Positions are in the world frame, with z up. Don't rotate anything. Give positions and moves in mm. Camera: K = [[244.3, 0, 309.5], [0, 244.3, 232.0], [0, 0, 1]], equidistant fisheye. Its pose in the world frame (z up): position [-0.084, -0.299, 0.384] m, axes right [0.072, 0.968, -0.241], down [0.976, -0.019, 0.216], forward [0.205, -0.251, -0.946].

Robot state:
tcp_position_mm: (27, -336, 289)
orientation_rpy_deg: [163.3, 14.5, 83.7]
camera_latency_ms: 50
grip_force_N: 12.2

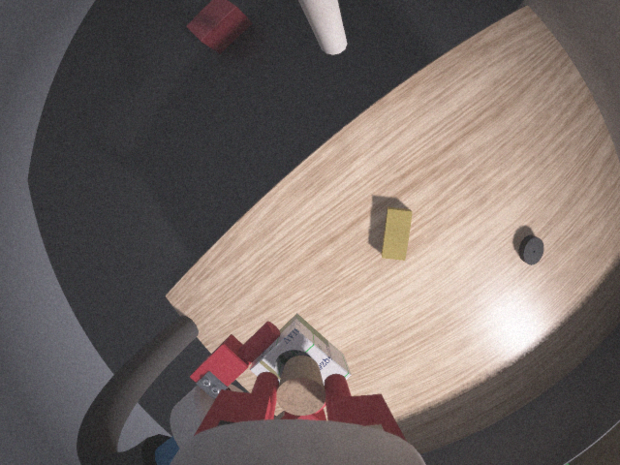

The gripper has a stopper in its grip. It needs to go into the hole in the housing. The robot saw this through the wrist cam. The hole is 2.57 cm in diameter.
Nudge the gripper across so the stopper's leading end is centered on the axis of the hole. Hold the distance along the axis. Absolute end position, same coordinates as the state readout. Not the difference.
(24, -340, 289)
